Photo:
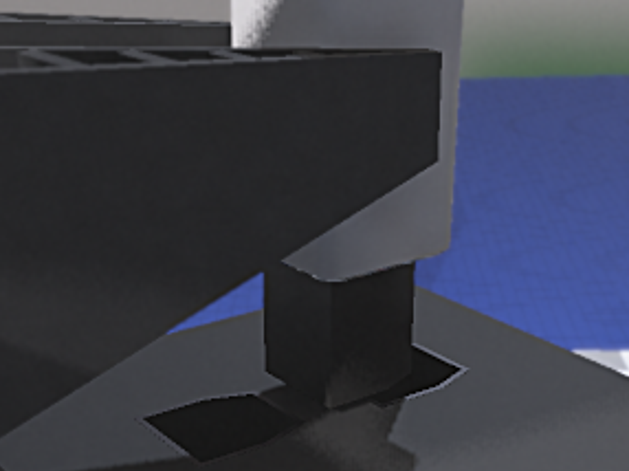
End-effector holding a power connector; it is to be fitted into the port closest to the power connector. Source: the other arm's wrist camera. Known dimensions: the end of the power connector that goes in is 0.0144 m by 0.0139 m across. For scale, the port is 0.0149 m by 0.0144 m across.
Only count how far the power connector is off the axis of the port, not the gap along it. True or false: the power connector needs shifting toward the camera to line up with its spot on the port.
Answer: False

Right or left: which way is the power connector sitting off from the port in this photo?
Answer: left
